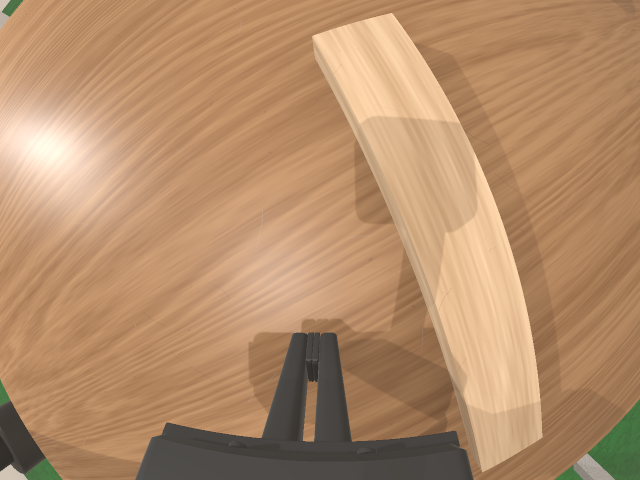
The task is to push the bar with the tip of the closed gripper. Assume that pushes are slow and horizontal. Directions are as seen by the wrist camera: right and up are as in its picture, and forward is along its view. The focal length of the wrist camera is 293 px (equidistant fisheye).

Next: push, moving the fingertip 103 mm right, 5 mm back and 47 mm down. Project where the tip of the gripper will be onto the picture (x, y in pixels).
(513, 411)

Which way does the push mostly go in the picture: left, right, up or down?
right

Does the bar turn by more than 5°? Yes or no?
Yes
